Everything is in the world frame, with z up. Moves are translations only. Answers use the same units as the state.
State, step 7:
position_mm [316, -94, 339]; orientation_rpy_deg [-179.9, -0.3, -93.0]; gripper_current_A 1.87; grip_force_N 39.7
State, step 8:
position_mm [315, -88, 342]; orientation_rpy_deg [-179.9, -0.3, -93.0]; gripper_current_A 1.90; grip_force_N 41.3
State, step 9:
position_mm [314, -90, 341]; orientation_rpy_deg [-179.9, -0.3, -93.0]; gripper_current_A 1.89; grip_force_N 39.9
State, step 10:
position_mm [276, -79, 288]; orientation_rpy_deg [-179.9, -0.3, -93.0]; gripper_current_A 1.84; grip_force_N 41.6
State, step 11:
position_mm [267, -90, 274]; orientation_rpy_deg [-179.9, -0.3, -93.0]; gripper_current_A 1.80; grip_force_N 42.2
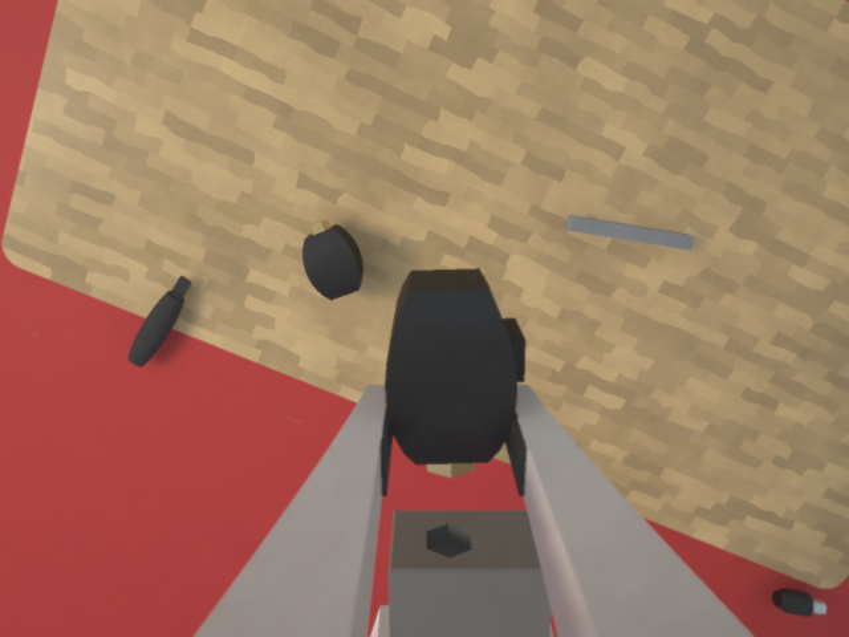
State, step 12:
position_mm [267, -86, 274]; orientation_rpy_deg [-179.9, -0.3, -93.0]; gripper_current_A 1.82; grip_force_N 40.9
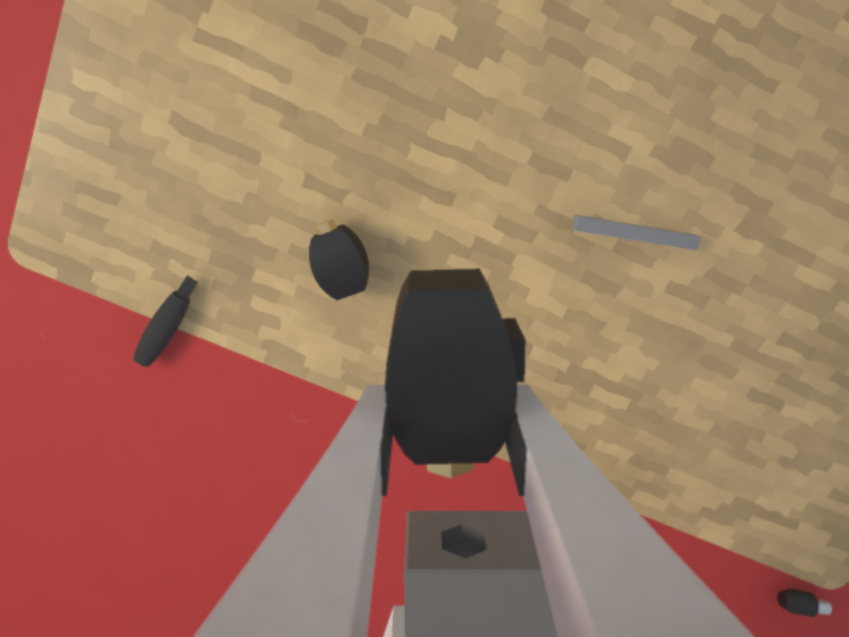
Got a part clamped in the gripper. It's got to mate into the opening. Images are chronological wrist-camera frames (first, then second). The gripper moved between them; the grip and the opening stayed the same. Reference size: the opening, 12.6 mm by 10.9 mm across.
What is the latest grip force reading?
40.9 N
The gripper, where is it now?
[267, -86, 274]
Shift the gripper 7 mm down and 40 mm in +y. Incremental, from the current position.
[0, 40, -7]
